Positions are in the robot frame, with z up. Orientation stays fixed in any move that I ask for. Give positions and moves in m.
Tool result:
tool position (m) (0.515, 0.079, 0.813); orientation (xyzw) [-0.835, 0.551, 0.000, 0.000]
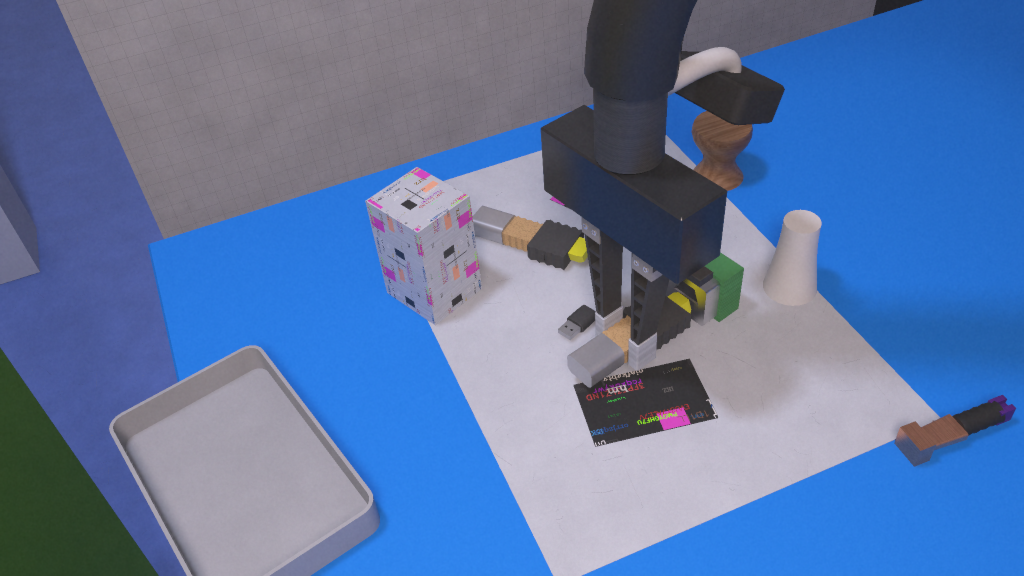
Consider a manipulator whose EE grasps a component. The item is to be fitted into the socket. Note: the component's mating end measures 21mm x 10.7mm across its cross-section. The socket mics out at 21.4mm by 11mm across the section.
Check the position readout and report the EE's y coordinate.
0.079
